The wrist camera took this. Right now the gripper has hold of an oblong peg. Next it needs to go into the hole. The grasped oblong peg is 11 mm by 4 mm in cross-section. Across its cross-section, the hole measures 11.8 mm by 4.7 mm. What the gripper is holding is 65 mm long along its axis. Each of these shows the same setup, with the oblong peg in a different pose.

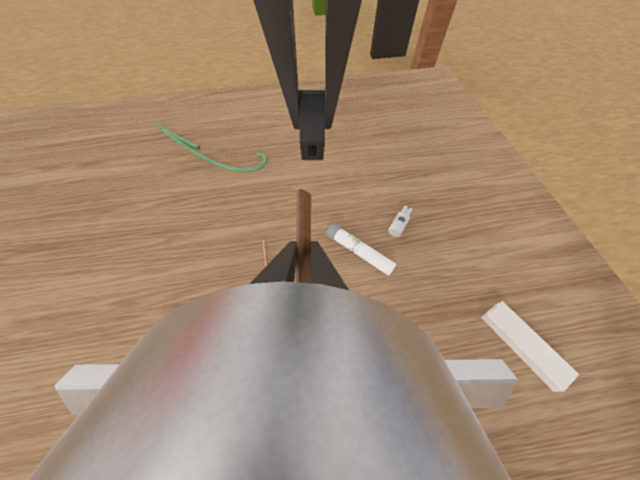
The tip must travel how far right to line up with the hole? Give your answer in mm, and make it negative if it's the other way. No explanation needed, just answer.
3.9
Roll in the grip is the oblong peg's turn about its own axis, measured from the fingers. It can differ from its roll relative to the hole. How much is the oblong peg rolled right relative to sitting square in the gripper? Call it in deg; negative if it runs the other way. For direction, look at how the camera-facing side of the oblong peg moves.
-23
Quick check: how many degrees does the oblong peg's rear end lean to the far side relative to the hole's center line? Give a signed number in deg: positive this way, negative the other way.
6
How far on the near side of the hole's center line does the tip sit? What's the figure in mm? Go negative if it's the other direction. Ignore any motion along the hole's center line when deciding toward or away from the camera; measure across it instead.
1.1
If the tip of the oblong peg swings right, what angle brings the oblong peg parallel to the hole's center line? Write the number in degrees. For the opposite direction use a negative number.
0
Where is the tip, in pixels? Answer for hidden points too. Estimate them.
(304, 191)
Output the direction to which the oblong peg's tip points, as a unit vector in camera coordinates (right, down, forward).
[0.01, -1.00, 0.06]

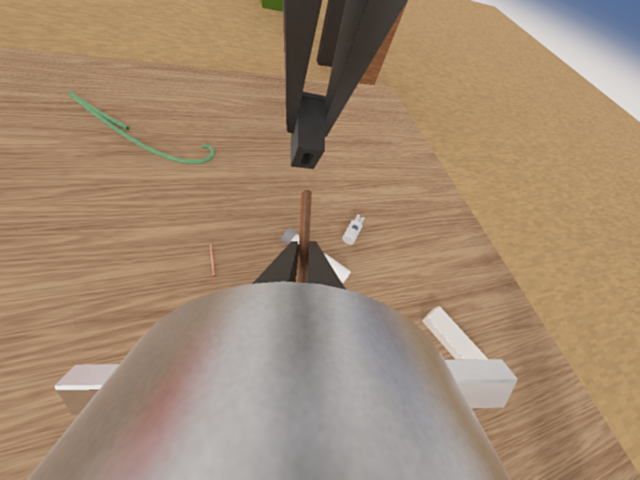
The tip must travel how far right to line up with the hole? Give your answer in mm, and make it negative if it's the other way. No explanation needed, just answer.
0.1
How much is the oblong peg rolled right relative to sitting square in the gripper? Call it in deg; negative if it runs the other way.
11
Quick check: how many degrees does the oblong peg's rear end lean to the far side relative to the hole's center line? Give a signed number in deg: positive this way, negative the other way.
12
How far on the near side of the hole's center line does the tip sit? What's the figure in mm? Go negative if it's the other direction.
-5.2
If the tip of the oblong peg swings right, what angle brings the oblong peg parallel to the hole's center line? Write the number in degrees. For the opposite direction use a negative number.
-2
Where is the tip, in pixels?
(306, 191)
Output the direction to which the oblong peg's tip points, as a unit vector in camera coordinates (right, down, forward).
[0.05, -1.00, -0.05]

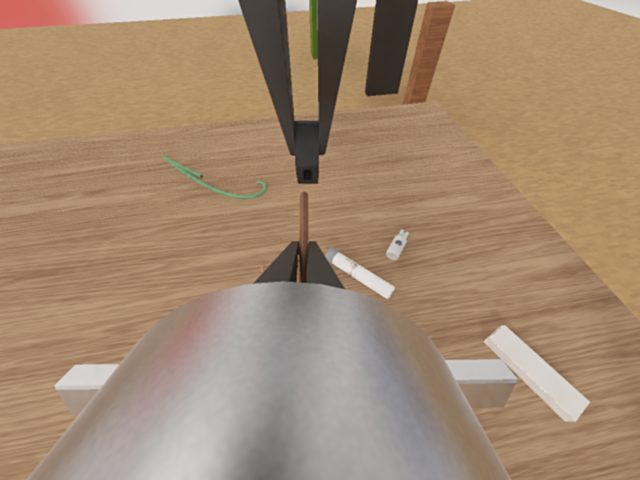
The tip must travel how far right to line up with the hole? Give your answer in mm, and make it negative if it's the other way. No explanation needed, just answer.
2.0
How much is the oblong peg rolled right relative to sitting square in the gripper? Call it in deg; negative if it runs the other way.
7
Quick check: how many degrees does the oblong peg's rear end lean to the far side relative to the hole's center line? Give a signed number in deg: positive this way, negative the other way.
-8
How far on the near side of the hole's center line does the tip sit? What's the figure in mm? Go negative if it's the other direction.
0.1
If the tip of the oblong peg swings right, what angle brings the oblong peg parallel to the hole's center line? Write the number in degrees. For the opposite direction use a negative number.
0
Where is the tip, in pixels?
(303, 196)
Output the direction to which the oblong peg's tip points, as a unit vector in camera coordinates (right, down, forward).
[-0.02, -0.92, 0.40]

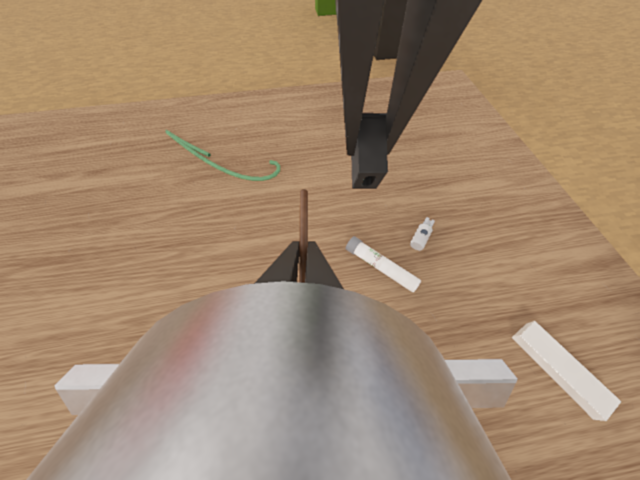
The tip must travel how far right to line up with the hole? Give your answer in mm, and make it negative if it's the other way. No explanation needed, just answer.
30.2
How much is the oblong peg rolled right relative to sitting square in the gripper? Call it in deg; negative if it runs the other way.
2
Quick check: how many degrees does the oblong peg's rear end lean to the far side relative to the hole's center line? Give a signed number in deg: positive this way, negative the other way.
0
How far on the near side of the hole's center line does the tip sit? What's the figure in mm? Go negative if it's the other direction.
-11.3
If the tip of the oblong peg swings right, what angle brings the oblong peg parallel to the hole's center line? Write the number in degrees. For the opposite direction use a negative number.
0
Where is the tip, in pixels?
(304, 192)
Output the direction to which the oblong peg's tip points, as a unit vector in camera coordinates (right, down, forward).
[0.00, -0.99, 0.16]

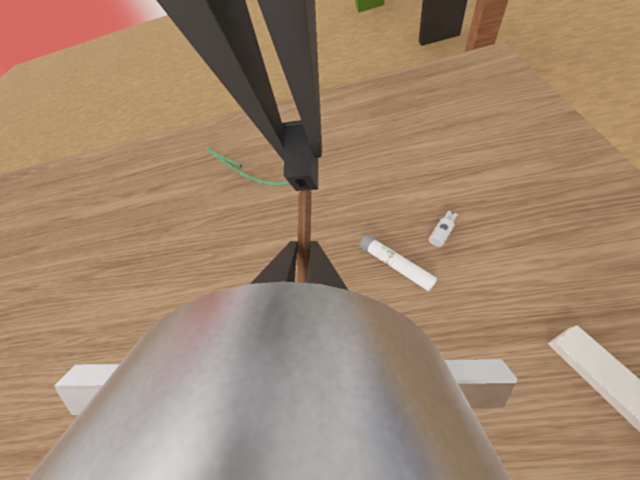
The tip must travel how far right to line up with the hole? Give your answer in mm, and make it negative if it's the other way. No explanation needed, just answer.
-1.3
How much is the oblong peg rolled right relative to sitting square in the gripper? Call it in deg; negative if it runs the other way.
21
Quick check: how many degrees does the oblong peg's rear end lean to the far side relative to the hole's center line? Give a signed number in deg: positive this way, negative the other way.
14
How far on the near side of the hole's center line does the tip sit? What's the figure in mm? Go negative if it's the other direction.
1.2
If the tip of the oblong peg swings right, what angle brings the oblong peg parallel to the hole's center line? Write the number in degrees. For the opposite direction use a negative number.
-1
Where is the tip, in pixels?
(304, 191)
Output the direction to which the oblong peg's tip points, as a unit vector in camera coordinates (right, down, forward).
[0.03, -1.00, -0.08]

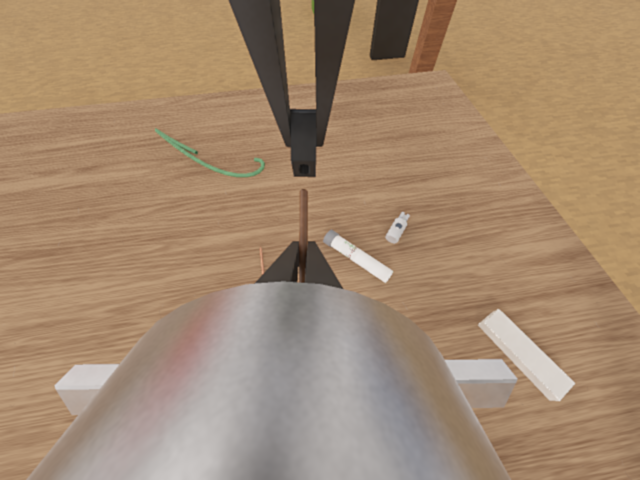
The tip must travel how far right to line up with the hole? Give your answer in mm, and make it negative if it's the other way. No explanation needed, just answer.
0.0
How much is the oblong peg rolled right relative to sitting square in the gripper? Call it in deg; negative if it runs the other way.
0
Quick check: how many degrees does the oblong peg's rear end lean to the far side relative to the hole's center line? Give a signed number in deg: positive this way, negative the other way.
0
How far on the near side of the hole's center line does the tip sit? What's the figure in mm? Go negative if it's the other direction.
0.0
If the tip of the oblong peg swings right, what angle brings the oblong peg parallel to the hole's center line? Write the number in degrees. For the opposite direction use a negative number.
0
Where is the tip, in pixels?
(304, 192)
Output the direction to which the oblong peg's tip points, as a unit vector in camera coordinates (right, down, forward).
[0.00, -0.99, 0.16]

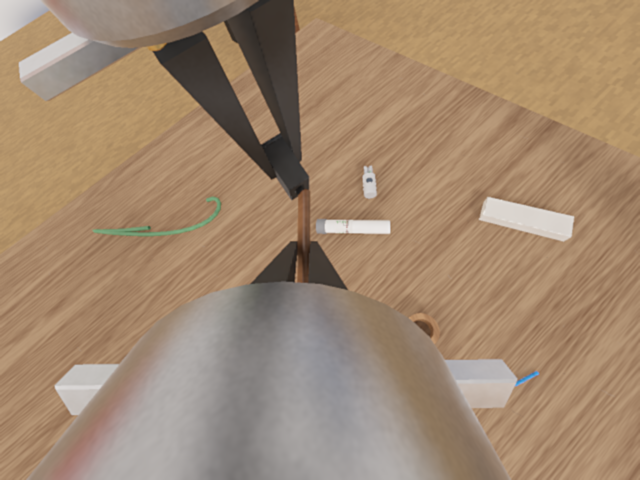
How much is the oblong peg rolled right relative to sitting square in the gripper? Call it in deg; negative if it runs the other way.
19
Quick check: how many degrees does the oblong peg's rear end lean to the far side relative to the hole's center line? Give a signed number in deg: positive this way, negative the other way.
-9
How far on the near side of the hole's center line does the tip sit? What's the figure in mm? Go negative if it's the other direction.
5.3
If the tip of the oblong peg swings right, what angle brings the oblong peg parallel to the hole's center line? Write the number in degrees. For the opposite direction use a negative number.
-33
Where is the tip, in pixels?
(304, 192)
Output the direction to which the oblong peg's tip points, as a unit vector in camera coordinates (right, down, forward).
[0.00, -0.99, 0.16]

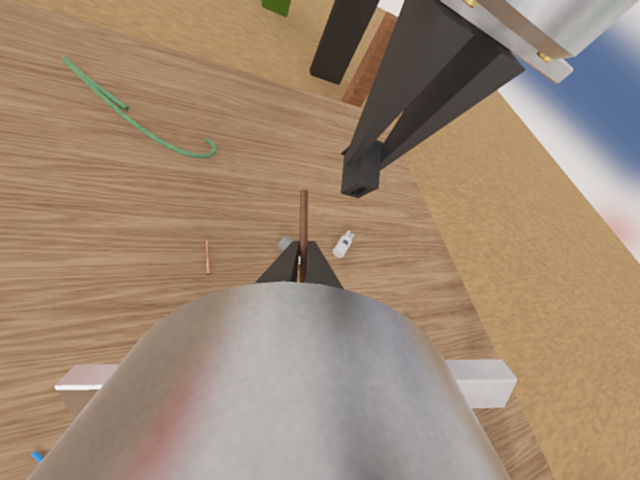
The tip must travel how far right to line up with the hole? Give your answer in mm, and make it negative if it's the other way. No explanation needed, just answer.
28.0
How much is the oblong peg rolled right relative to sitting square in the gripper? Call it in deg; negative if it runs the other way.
2
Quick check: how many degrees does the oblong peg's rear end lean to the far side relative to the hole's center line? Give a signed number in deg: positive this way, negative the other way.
2
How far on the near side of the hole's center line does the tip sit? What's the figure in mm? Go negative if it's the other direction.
11.0
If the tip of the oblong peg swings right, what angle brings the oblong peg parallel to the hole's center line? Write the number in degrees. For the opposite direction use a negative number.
6
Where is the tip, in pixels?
(304, 192)
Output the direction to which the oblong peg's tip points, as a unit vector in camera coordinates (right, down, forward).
[0.00, -0.99, 0.16]
